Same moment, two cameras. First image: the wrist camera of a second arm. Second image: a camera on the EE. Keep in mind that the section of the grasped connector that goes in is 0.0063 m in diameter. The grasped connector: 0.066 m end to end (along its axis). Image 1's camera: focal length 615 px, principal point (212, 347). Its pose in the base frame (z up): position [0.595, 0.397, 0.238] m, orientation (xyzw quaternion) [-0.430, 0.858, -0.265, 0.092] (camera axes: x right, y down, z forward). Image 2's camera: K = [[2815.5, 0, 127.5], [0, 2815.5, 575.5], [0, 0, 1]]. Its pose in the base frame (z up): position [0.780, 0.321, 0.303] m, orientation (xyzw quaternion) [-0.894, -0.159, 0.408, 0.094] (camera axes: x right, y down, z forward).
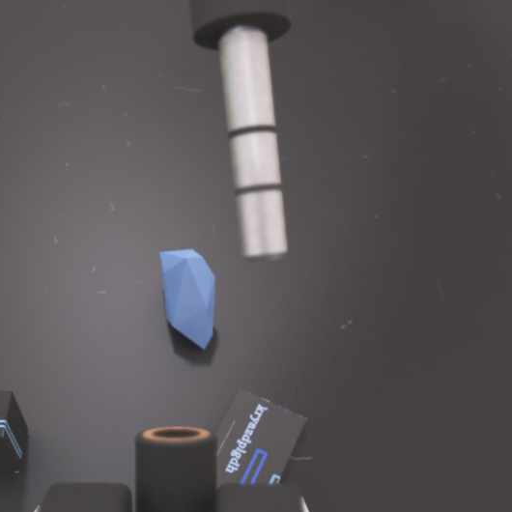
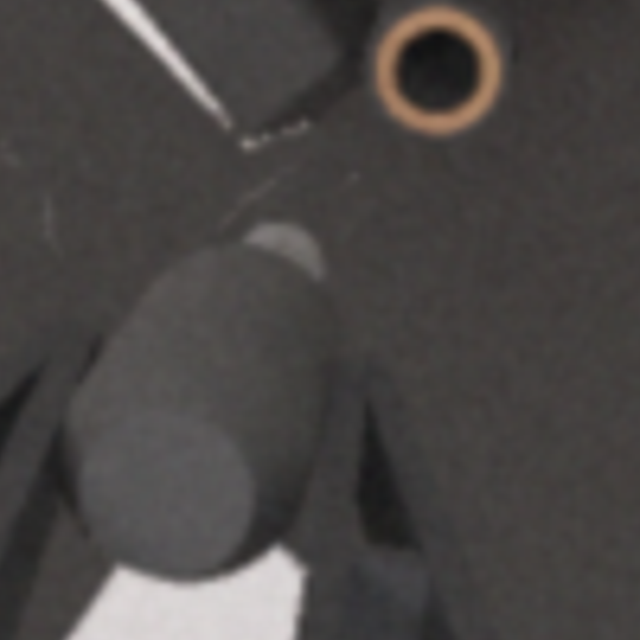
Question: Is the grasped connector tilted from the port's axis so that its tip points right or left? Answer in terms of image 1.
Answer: Right
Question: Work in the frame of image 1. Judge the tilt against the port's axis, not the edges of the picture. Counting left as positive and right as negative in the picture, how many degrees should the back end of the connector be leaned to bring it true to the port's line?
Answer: -7°
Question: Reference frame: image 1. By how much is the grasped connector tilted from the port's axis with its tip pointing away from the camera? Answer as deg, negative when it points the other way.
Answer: 4
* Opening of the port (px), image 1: (176, 433)
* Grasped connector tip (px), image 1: (265, 260)
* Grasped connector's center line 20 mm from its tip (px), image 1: (249, 111)
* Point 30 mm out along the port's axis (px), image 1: (175, 218)
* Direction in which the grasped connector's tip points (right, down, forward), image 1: [0.12, 0.98, 0.13]
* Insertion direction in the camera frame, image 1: [0.00, 1.00, 0.06]
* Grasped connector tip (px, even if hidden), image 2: (279, 266)
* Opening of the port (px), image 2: (437, 70)
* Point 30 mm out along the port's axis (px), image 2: (406, 176)
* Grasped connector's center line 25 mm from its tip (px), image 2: (246, 334)
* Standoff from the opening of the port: 24 mm
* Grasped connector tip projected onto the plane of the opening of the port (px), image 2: (317, 174)
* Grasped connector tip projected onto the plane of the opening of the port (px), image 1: (264, 434)
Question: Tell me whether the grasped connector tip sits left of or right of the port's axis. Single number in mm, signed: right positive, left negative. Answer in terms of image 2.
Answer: -6
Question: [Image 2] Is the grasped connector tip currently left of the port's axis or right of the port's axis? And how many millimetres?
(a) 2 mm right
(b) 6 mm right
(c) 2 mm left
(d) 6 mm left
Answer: d
